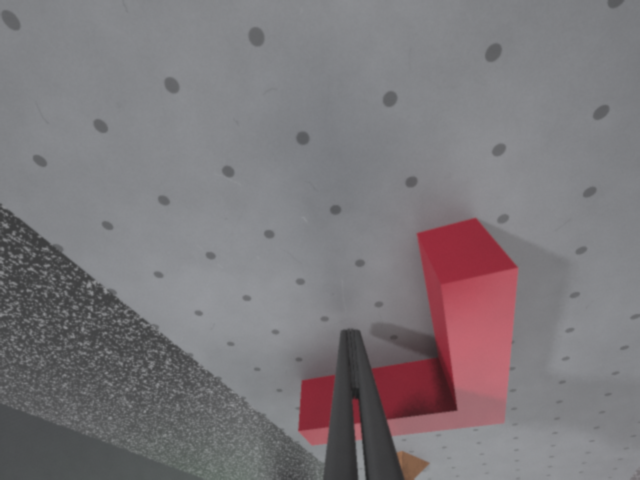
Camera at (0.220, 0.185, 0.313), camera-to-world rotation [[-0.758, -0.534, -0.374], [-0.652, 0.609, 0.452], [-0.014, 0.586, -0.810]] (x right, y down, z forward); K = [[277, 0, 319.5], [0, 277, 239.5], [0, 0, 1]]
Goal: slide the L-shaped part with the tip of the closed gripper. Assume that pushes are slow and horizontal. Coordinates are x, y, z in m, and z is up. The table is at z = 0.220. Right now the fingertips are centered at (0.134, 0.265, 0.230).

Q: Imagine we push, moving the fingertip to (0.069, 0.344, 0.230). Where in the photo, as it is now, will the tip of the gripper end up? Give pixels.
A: (337, 422)

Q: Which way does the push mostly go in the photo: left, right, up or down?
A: down

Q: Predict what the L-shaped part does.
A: It slides, and turns counterclockwise by about 30° (seen from above).
